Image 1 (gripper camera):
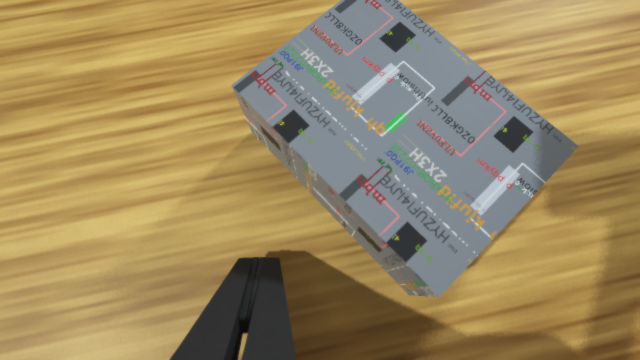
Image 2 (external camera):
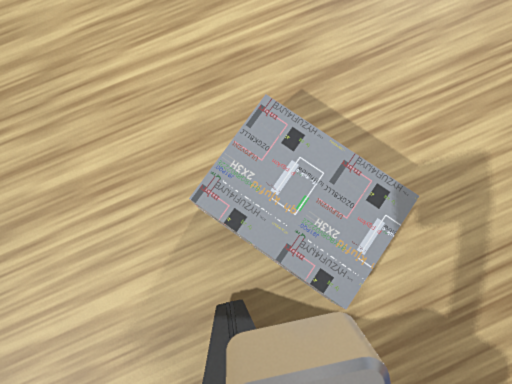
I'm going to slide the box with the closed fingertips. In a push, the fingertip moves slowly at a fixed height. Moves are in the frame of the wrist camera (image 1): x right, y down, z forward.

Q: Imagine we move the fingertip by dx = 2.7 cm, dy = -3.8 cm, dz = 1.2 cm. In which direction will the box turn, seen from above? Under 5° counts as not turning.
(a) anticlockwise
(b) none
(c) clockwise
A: c
